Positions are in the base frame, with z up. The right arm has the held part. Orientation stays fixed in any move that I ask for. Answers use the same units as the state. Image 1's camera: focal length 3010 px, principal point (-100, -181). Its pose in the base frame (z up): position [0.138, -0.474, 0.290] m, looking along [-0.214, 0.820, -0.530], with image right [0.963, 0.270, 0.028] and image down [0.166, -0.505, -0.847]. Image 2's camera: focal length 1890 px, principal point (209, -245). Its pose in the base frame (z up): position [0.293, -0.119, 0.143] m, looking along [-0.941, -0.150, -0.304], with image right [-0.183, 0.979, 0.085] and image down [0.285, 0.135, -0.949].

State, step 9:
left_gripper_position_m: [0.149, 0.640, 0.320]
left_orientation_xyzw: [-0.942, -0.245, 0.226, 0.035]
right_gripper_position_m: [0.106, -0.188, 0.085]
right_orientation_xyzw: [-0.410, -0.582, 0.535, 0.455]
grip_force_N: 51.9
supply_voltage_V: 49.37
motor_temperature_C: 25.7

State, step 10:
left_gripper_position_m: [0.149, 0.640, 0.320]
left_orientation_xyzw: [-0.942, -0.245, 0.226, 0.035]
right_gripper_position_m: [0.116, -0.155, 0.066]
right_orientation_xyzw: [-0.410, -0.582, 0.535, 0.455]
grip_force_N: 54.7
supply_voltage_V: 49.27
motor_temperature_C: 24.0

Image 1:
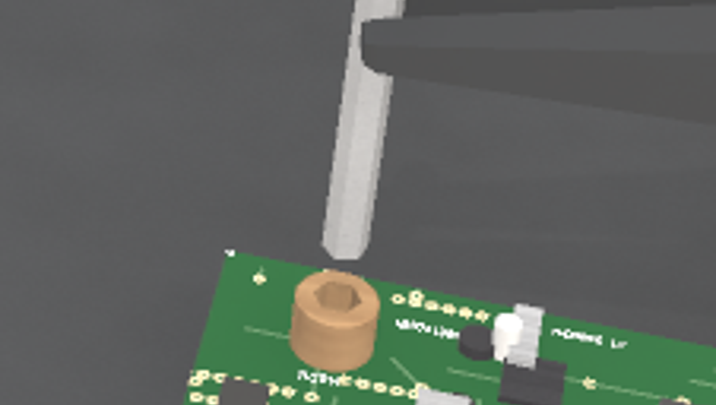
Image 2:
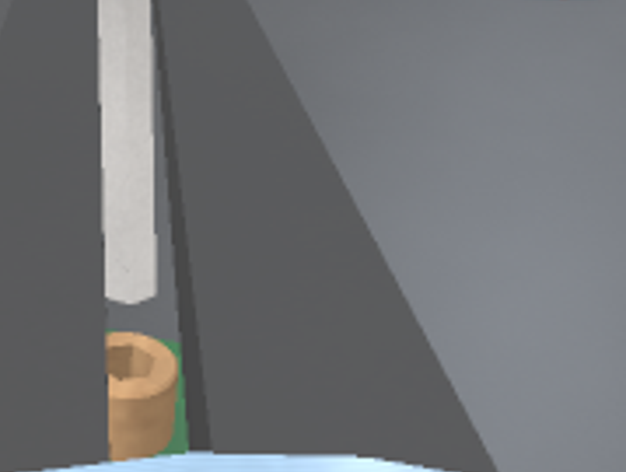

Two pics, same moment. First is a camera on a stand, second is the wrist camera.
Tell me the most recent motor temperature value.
24.0 C
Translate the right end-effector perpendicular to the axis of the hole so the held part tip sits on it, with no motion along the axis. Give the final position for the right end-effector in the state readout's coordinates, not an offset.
[0.116, -0.155, 0.066]
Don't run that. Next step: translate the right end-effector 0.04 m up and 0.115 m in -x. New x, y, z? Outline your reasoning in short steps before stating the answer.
Now at [0.116, -0.155, 0.066]
Move by [-0.115, 0.000, 0.040]
x: 0.116 - 0.115 = 0.001
y: -0.155 + 0.000 = -0.155
z: 0.066 + 0.040 = 0.106
Answer: [0.001, -0.155, 0.106]
